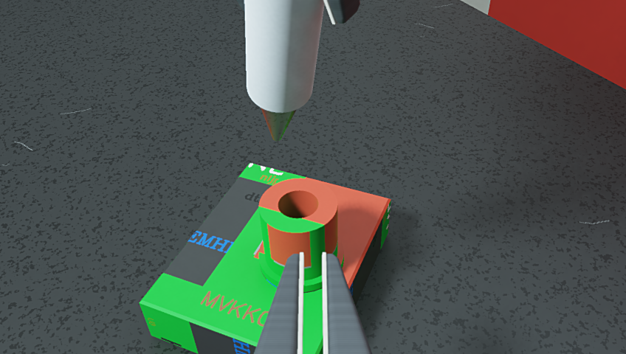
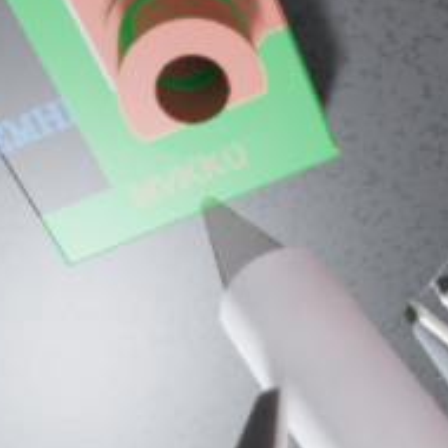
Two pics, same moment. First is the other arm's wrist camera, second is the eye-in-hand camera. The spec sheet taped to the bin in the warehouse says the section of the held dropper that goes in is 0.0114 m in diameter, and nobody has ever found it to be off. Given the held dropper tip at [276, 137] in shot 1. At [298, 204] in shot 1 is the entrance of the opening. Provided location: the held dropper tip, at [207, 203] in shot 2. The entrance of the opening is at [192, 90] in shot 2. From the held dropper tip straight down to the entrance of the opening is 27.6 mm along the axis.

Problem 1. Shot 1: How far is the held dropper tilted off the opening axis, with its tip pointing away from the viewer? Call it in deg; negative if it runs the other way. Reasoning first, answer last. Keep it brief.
If it were straight, the held dropper would be seen about 53° from end-on
It's seen about 33° from end-on
Its rear end leans 53 - 33 = 20° toward the viewer, so its tip points away from the viewer
=> +20

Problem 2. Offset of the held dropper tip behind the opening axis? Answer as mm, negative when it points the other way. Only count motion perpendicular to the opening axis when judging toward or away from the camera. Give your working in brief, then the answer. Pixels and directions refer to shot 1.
Shot 1: tip at [276, 137], opening at [298, 204]
Shot 2: tip at [207, 203], opening at [192, 90]
Let g be the gap along the axis, d the offset away from shot 1's camera, and s the offset to the right in shot 1
s ≈ -4.4 mm
In shot 1 it looks 17.4 mm out along the axis: 0.72 g + 0.69 d + 0.01 s = 17.4
In shot 2 it looks 15.6 mm out along the axis: 0.37 g - 0.69 d - 0.62 s = 15.6
Solving: g = 27.8 mm, d = -3.7 mm
=> -3.7

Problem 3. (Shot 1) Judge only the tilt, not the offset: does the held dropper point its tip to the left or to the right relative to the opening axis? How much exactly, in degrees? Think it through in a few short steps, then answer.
Tip at [276, 137]
30 mm back along its center line: [281, 59]
If it were straight, that would be at [267, 29]
The difference has a component of 12.0 px to the right
At about 4.62 px/mm, that's 12.0 / 4.62 = 2.6 mm
Its rear end leans asin(2.6 / 30) = 5° that way, so its tip points to the left
=> Left, 5°
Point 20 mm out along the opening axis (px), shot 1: [294, 150]
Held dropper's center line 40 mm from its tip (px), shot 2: [346, 395]
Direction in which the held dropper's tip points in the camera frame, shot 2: [-0.50, -0.58, 0.64]
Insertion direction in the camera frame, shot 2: [-0.22, -0.50, 0.84]
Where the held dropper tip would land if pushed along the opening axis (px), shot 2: [194, 123]
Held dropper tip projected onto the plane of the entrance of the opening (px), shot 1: [283, 214]

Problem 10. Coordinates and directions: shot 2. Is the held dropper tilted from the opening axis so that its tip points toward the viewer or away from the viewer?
Toward

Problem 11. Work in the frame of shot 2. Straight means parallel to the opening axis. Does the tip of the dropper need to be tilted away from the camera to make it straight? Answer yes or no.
yes
